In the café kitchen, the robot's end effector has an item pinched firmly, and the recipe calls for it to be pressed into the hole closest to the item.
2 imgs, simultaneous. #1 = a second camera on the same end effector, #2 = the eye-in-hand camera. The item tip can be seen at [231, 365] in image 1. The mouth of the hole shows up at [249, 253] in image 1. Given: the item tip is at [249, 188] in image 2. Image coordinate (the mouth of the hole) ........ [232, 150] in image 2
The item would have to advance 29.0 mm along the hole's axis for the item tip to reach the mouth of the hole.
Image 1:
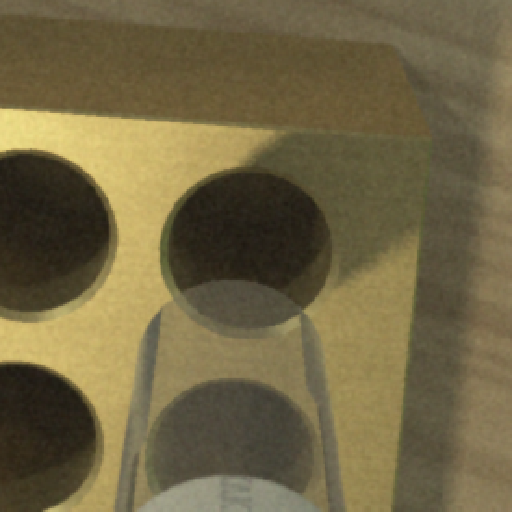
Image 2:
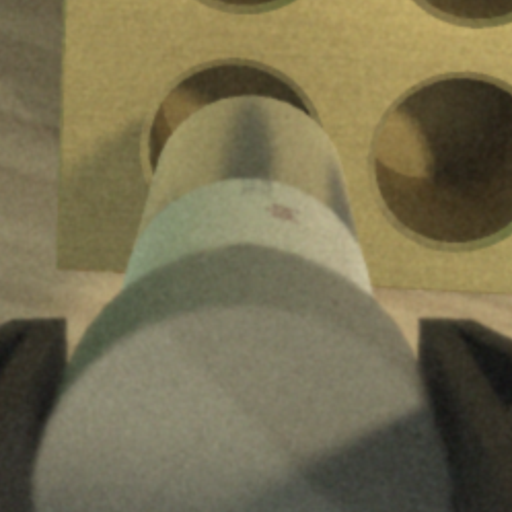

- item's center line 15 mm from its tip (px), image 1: [230, 432]
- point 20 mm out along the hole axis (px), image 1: [249, 316]
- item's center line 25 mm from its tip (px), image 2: [248, 247]
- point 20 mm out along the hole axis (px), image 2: [231, 187]
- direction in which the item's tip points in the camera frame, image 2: [0.01, -0.28, 0.96]
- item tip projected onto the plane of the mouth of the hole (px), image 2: [248, 134]
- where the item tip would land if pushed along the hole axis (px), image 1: [234, 268]
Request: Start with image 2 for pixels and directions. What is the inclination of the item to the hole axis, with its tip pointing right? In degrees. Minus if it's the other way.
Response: 1
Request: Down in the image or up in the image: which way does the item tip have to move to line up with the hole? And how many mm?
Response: down, 2.0 mm
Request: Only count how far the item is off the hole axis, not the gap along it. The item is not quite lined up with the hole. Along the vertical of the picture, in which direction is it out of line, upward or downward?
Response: Upward
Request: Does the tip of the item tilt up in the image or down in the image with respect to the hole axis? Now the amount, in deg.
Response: down, 1°
